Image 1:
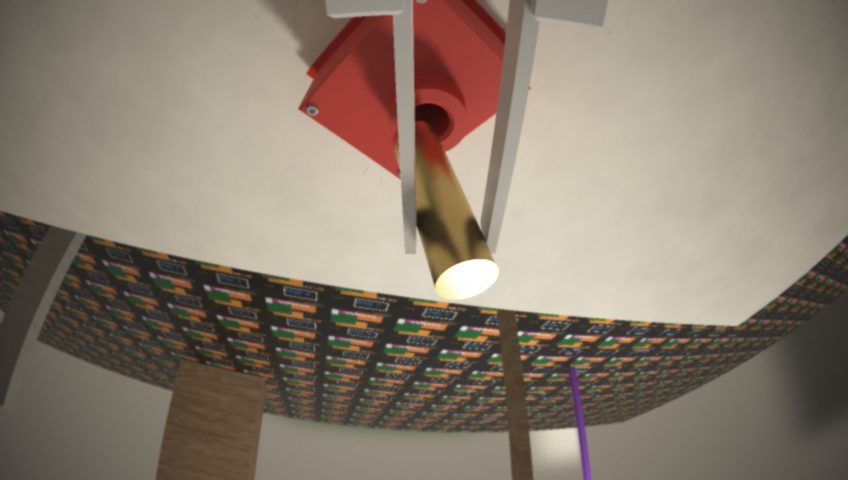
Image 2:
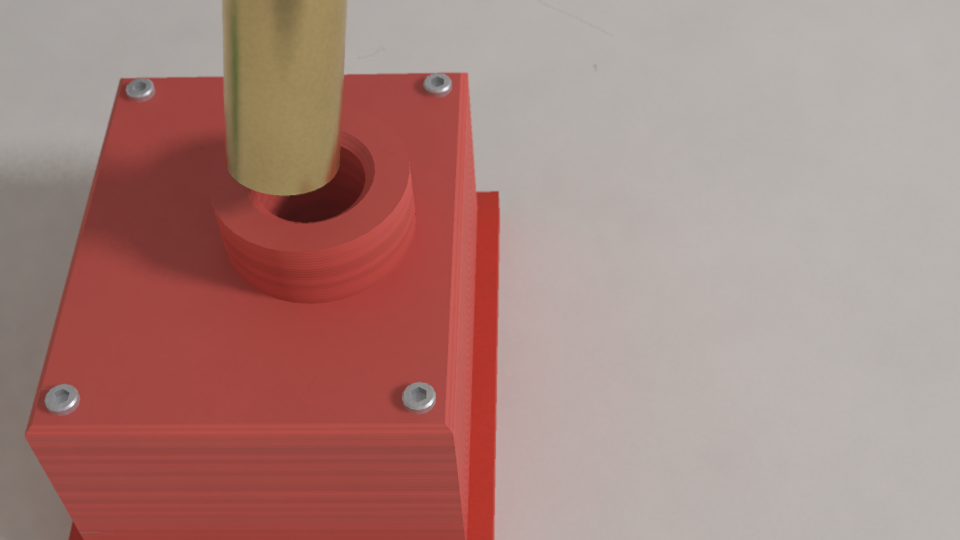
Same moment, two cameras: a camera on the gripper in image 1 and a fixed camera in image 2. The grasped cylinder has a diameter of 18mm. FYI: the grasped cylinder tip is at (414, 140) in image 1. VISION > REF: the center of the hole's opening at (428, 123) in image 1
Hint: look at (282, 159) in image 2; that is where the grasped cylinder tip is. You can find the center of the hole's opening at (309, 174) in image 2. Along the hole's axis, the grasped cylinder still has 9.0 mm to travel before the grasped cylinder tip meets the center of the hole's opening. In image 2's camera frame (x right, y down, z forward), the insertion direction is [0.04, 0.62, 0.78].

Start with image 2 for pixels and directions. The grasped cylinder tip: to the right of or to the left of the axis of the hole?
Left
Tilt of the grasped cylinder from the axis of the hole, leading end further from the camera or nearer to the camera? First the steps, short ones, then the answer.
Leading end at (282, 159)
20 mm back along its center line: (284, 53)
If it were straight, that would be at (261, 66)
The difference has a component of 11.8 px further from the camera
At about 4.55 px/mm, that's 11.8 / 4.55 = 2.6 mm
Its rear end leans asin(2.6 / 20) = 7° that way, so its leading end points nearer to the camera
Final answer: Nearer
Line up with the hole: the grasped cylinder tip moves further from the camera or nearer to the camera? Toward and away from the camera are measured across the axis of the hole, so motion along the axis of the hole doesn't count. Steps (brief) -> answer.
Image 2: leading end at (282, 159), hole at (309, 174)
Image 1: leading end at (414, 140), hole at (428, 123)
Let g be the gap along the axis, d the offset away from image 2's camera, and s the offset to the right in image 2
s ≈ -3.7 mm
In image 2 it looks 3.1 mm out along the axis: 0.69 g + 0.72 d + 0.01 s = 3.1
In image 1 it looks 6.4 mm out along the axis: 0.54 g - 0.72 d + 0.43 s = 6.4
Solving: g = 9.0 mm, d = -4.3 mm
Final answer: Further
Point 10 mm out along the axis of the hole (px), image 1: (428, 137)
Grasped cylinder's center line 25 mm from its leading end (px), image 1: (429, 179)
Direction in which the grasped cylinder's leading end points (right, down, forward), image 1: [-0.23, -0.73, 0.64]
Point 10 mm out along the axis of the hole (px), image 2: (300, 132)
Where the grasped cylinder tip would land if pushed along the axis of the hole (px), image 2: (291, 197)
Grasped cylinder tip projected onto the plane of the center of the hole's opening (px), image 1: (415, 127)
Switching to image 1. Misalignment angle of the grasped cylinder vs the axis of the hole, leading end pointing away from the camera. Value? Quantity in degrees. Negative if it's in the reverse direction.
1
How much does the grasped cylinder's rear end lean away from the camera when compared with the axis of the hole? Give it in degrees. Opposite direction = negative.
-1
